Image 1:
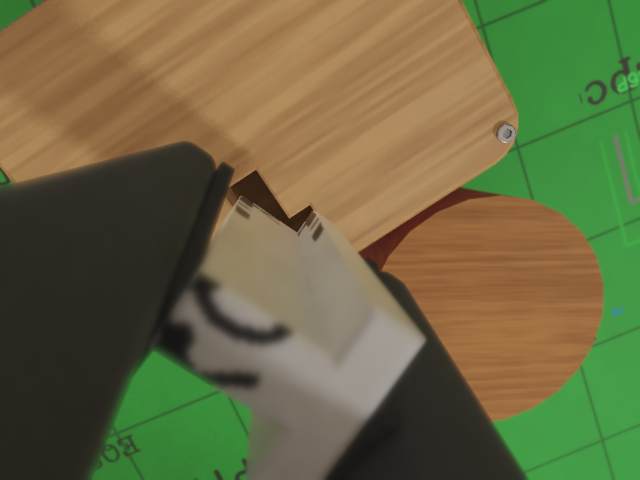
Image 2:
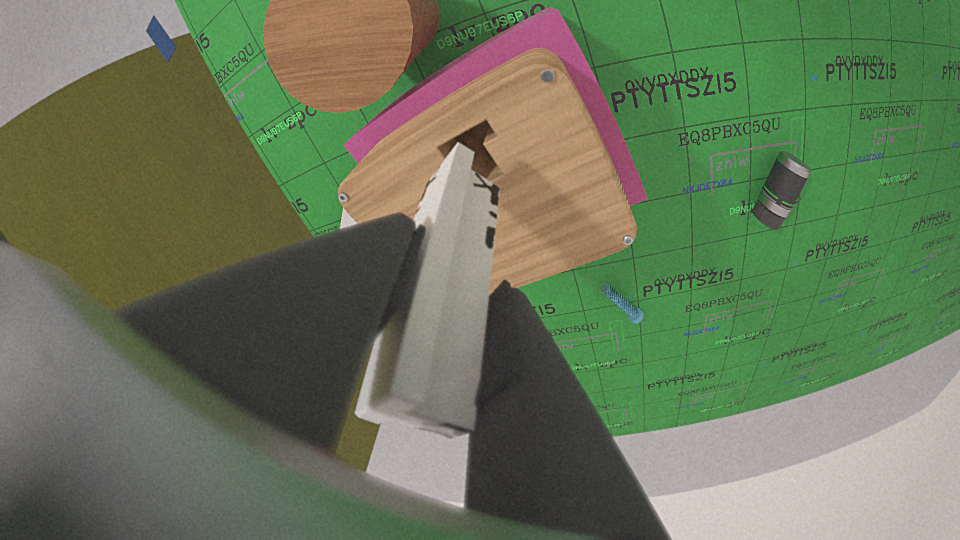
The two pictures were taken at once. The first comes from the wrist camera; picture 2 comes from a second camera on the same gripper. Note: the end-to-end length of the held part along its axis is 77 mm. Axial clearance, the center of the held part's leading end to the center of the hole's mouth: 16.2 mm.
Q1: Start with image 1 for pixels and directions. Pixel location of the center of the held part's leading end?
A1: (270, 237)
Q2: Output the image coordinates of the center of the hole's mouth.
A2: (264, 218)
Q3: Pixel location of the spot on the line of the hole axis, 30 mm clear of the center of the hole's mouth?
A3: (269, 257)
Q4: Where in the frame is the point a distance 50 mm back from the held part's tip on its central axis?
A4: (270, 296)
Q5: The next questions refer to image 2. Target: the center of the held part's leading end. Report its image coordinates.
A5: (467, 178)
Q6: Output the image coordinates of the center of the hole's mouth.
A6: (476, 157)
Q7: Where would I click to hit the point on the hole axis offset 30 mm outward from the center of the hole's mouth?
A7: (462, 200)
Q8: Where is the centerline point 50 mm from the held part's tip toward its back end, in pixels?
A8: (440, 308)
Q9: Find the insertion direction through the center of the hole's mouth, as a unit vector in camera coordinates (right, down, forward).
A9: [0.14, -0.66, 0.74]
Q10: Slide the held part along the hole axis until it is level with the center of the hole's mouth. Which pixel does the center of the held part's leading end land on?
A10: (475, 157)
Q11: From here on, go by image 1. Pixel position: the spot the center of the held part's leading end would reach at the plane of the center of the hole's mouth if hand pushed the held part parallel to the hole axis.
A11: (267, 218)
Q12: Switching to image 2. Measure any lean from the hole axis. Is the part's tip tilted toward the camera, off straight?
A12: Yes.
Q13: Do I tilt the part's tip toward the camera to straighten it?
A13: No.
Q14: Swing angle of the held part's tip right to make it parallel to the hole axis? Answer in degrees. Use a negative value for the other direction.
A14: 4
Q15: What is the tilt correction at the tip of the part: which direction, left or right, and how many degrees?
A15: Right, 4°
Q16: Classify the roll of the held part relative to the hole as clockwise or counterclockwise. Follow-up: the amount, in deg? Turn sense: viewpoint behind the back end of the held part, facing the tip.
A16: counterclockwise, 22 deg
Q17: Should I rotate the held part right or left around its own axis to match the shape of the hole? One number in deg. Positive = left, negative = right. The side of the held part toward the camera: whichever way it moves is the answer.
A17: -22
